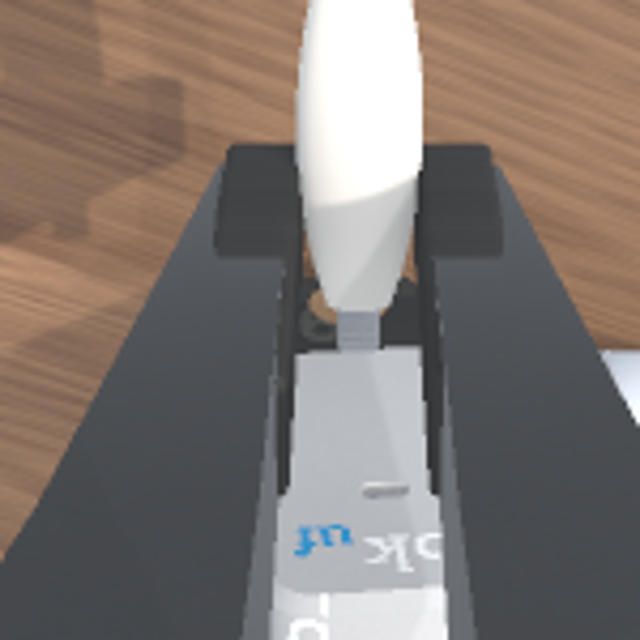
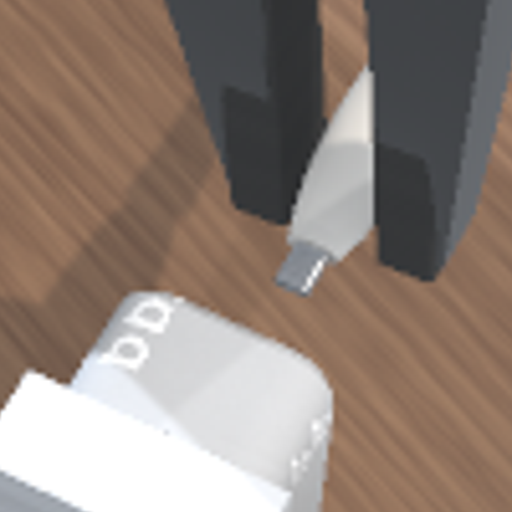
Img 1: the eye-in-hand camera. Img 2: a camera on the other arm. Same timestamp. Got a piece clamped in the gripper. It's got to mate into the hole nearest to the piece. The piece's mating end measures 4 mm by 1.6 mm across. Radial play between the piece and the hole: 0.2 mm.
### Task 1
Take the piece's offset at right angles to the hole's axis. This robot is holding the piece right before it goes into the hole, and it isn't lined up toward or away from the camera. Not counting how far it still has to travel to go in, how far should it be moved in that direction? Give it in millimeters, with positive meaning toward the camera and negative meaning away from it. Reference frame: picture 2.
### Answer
+3.0 mm
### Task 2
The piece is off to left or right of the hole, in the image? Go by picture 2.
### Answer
Left
